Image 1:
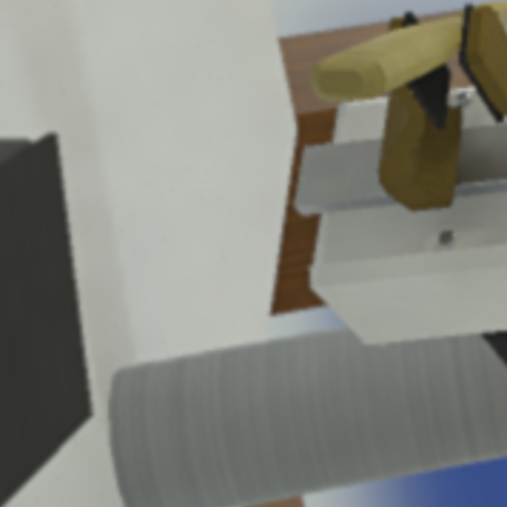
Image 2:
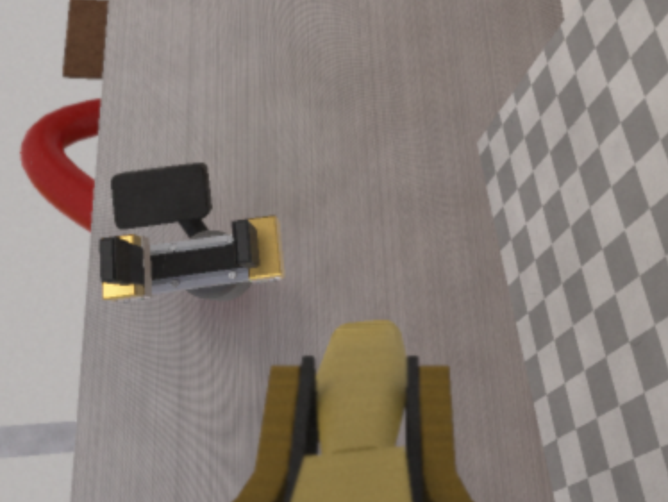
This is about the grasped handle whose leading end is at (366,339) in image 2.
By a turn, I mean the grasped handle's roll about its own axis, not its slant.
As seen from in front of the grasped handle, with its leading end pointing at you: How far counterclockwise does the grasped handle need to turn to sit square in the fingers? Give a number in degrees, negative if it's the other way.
5

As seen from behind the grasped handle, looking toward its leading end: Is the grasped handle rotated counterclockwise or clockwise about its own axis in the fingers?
Counterclockwise

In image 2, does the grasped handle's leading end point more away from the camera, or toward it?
Away

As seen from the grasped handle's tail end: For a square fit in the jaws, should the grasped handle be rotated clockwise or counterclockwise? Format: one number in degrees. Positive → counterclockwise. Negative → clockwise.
-5
